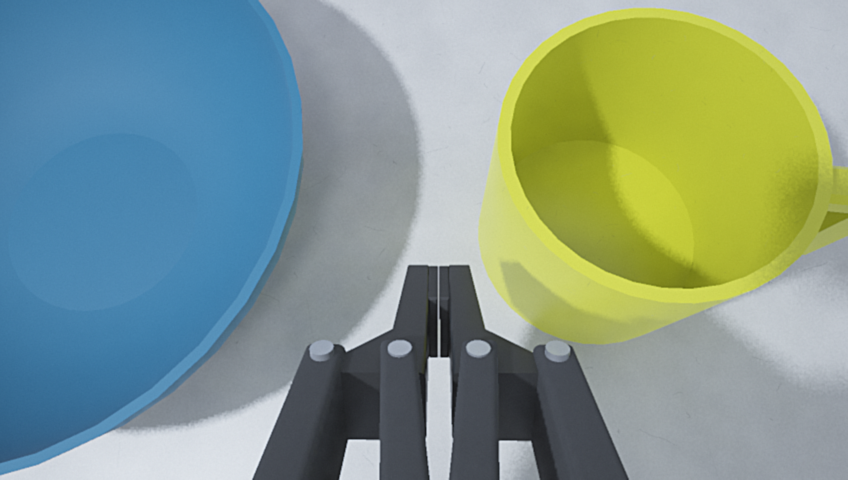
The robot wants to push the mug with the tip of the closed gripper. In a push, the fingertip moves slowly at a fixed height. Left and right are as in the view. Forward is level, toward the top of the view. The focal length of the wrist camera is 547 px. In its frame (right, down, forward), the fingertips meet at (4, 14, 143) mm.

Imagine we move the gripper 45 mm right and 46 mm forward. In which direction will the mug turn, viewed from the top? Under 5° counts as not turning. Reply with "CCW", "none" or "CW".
CW

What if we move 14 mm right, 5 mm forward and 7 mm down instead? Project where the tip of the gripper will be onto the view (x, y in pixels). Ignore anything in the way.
(490, 280)

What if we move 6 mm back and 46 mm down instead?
(439, 340)
